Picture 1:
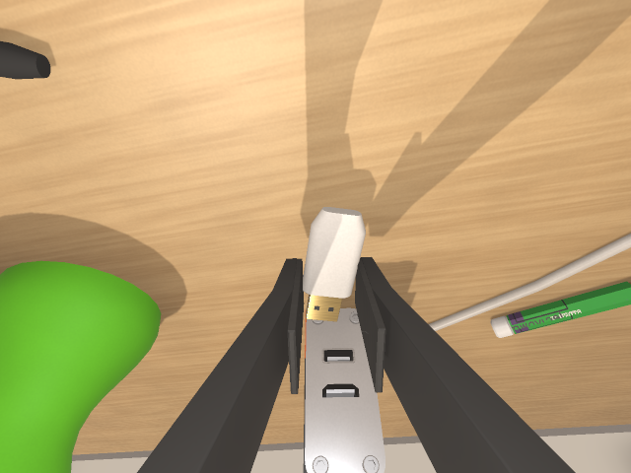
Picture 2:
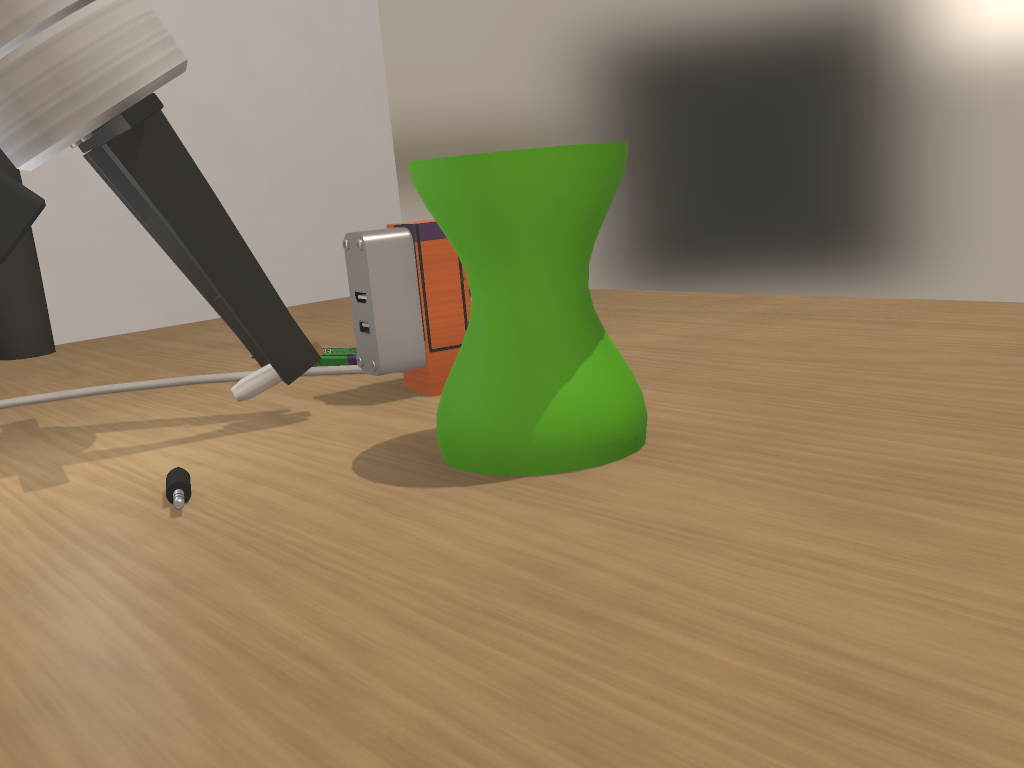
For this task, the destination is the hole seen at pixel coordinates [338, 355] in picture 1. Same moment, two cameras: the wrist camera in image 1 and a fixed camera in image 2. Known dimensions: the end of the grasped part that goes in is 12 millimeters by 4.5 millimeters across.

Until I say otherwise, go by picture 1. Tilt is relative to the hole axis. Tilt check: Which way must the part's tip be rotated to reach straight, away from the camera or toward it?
The tip must be rotated 23° away from the camera.
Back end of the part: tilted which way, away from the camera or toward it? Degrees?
Away from the camera, 23°
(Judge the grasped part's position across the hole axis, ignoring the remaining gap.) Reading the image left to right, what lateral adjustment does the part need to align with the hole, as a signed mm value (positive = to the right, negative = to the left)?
+7.5 mm
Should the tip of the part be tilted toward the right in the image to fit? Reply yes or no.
yes
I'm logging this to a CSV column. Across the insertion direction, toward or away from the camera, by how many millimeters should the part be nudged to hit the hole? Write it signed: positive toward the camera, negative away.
4.3
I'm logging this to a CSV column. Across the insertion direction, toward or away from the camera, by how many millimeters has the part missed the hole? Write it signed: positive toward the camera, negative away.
-4.3
